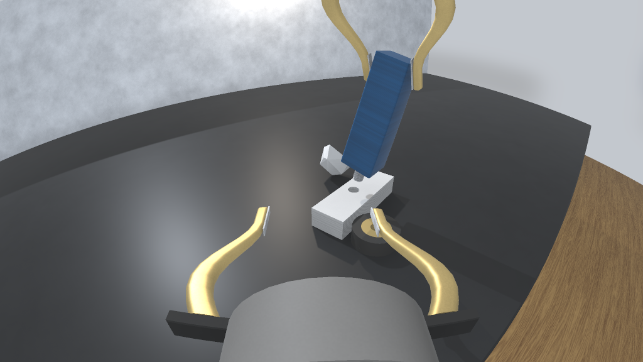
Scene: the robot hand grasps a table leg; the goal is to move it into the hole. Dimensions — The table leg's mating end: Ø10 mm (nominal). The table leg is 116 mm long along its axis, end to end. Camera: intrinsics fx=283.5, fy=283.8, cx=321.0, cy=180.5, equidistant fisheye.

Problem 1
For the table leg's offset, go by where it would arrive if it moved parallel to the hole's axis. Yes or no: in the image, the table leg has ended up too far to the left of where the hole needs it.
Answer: No
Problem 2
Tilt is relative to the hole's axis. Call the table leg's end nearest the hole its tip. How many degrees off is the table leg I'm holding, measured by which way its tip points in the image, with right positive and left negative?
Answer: -13°
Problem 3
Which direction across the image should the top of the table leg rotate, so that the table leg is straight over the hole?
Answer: Left
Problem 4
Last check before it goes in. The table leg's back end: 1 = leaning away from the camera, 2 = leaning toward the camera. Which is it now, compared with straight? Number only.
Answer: 2
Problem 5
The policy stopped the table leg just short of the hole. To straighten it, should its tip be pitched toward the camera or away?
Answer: Its tip should be pitched toward the camera.
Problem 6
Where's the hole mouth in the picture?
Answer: (353, 189)
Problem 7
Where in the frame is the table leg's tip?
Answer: (357, 178)
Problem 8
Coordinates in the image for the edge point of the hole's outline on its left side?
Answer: (348, 189)
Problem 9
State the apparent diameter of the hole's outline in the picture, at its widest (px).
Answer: 11 px
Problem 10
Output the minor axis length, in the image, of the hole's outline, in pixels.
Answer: 6 px
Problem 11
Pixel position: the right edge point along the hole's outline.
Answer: (359, 190)
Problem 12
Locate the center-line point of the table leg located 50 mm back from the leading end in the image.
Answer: (374, 131)
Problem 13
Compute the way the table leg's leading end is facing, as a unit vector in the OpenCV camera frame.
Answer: [-0.20, 0.77, 0.60]
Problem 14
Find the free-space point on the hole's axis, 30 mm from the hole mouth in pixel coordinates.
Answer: (355, 160)
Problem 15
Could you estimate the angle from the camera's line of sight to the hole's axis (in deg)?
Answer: 59 deg
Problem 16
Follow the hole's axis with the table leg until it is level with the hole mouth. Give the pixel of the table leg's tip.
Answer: (356, 190)
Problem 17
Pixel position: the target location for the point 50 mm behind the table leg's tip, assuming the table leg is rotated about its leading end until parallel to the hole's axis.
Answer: (361, 126)
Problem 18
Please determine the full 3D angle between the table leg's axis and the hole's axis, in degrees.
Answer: 14 deg
